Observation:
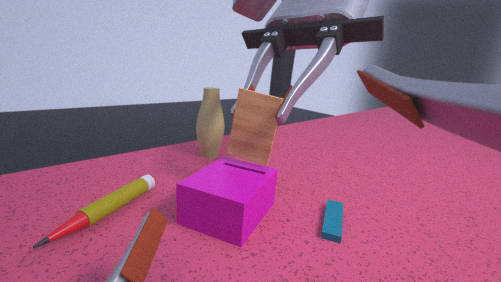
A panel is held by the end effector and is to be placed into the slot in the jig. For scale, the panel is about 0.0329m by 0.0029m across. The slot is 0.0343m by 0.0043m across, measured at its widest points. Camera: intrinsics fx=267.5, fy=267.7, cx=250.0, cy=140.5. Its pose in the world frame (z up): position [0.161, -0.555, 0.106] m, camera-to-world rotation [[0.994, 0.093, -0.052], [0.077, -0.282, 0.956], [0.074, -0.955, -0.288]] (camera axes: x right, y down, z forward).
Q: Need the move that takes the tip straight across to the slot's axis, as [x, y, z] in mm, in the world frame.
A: [-1.4, -8.4, 0.0]

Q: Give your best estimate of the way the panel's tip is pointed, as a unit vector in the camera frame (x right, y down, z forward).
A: [-0.20, 0.93, 0.31]

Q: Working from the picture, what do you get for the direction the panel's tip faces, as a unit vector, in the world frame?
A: [-0.13, 0.02, -0.99]

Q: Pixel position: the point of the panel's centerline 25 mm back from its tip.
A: (253, 128)

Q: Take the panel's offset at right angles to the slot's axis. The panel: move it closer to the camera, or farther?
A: Closer

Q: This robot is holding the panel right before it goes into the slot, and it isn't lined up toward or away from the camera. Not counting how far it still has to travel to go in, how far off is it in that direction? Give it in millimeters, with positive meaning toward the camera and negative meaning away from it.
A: -8.3 mm

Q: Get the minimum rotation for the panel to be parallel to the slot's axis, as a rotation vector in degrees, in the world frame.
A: [-1, -7, 0]

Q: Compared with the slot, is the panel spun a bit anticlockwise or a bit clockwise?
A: anticlockwise

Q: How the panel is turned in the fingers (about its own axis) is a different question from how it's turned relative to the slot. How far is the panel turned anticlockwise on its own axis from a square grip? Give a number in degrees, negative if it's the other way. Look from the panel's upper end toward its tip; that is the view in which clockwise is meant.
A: +15

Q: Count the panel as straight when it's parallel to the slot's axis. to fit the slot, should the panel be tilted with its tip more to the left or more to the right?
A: right

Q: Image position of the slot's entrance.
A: (243, 168)

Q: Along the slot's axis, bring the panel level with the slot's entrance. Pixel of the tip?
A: (246, 164)

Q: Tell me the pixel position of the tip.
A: (247, 158)

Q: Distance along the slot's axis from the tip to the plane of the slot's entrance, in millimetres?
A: 4.4 mm

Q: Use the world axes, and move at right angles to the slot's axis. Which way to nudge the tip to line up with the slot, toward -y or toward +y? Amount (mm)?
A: 8.4 mm -y

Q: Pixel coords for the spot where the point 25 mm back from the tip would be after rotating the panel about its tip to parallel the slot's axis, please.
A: (249, 127)

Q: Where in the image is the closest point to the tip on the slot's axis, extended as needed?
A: (244, 162)
